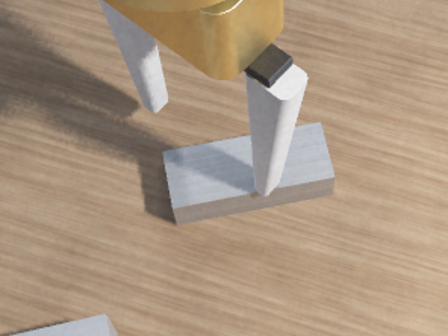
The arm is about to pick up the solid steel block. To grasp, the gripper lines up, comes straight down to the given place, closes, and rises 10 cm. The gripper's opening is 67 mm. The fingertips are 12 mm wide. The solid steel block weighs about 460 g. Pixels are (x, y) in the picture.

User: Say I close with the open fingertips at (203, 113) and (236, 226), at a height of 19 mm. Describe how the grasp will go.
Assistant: It's held firmly, and lifts cleanly.
